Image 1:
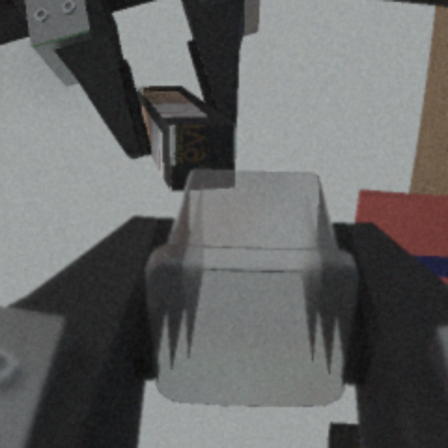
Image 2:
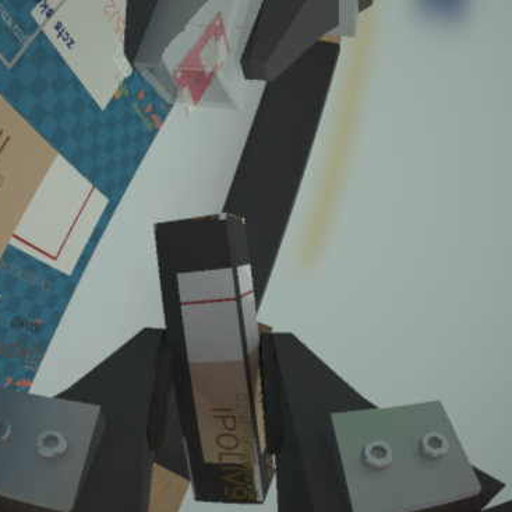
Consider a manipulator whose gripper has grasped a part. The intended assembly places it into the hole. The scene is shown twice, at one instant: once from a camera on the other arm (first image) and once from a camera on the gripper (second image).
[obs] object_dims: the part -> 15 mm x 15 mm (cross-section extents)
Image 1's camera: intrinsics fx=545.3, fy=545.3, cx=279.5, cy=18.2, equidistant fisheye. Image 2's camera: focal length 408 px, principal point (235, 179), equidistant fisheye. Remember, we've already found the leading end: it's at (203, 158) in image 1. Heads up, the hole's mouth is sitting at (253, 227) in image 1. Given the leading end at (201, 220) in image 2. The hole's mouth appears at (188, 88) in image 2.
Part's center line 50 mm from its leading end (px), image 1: (165, 115)
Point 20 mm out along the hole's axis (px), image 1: (254, 179)
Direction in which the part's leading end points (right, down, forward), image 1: [0.37, 0.02, -0.93]
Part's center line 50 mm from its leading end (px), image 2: (230, 444)
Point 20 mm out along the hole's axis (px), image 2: (165, 167)
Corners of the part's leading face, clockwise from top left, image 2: (153, 223), (224, 212), (243, 217), (181, 227)
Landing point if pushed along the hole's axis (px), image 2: (233, 92)
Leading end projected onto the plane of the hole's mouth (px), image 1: (186, 222)

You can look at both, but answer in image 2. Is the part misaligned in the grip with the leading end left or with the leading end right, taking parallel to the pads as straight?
Left

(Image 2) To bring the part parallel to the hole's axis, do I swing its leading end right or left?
Right

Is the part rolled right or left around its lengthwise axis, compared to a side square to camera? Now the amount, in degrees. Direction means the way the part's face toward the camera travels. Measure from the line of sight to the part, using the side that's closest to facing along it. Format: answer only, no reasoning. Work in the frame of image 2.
Left, 19.2°

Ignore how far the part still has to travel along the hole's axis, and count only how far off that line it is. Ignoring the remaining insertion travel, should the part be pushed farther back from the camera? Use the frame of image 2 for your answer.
Yes.

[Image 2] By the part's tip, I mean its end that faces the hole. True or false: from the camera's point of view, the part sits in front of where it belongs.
True

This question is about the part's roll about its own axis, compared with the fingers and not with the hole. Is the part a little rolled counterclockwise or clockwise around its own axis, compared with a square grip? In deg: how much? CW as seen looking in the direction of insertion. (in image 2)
Counterclockwise, 17.2°

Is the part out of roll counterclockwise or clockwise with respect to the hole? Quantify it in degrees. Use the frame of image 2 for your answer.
Counterclockwise, 0.8°

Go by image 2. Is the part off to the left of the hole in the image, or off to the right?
It's off to the right.

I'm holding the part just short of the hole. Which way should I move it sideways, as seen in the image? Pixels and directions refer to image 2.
Left.
